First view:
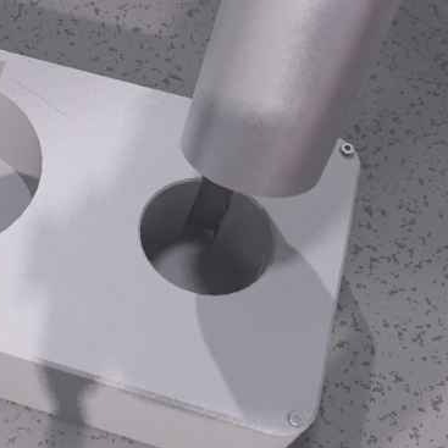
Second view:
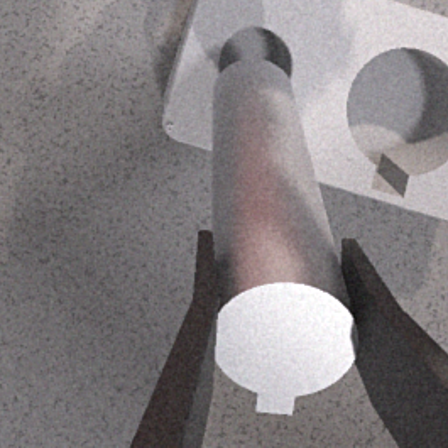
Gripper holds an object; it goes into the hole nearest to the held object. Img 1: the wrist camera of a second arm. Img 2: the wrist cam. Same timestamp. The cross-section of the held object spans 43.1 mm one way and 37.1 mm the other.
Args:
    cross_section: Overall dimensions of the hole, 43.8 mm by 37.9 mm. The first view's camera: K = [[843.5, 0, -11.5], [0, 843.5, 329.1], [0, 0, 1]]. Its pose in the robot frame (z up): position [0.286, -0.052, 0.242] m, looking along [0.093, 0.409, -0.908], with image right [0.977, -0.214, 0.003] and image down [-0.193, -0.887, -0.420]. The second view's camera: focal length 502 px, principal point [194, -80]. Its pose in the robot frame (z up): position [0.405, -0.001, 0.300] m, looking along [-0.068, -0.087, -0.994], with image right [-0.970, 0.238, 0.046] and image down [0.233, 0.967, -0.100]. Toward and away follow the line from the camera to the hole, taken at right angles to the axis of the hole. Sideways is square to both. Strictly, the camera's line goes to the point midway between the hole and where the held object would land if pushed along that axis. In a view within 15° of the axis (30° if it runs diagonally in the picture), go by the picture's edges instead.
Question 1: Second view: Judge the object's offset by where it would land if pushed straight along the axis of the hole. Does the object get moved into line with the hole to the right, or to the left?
right
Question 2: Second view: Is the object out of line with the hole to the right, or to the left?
left
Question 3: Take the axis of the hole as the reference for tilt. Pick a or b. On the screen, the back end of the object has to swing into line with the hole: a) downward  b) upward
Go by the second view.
b
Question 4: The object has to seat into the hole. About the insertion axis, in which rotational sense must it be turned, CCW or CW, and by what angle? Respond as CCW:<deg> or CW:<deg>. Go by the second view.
CW:13.2
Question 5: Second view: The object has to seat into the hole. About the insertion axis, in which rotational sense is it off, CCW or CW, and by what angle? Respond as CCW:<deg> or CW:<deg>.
CCW:13.2
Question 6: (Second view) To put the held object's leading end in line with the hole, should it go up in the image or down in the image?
Up
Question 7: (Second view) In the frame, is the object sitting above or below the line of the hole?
Below
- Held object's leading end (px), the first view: [250, 154]
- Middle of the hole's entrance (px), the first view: [207, 235]
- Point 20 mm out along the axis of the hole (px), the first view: [225, 195]
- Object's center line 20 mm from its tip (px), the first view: [276, 85]
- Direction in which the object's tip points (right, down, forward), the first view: [-0.09, 0.69, 0.71]
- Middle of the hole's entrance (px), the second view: [255, 64]
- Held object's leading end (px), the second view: [252, 95]
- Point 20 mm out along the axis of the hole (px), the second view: [262, 72]
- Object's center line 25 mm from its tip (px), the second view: [257, 129]
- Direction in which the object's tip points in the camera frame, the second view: [0.04, -0.24, 0.97]
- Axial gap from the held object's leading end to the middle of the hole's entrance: 25.8 mm
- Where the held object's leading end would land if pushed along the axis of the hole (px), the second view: [244, 82]
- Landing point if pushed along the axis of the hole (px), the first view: [225, 208]
